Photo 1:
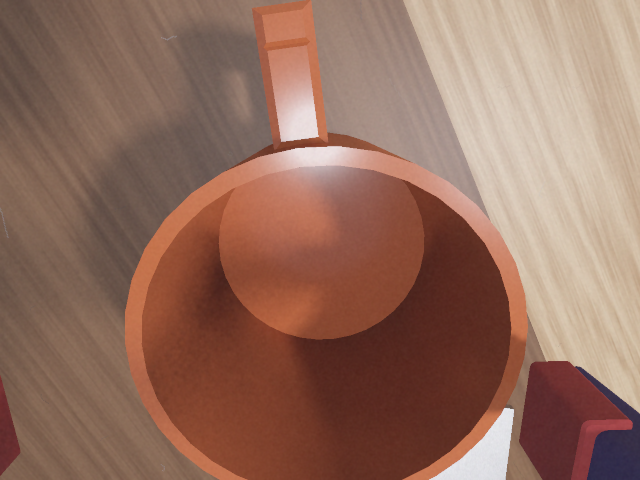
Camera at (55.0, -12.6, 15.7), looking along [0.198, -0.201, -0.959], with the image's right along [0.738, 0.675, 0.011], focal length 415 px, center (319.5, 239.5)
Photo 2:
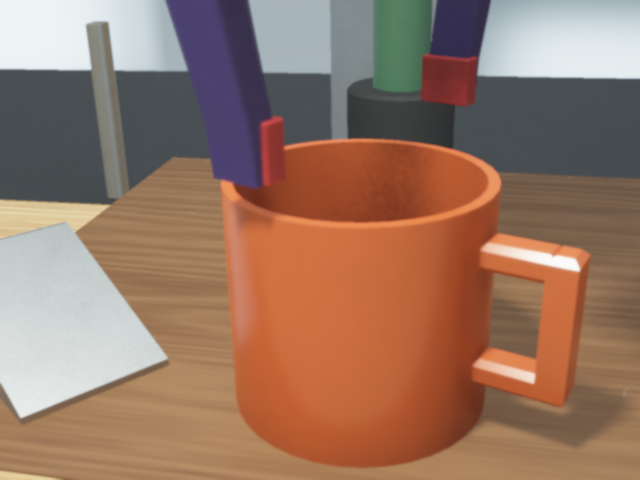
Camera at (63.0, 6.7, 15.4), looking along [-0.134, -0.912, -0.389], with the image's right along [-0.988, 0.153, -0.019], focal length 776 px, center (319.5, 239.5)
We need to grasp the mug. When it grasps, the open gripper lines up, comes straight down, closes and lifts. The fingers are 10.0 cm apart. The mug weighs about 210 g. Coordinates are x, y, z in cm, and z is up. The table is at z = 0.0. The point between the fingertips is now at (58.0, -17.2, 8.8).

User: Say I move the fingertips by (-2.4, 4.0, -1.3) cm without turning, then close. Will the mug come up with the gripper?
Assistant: No.
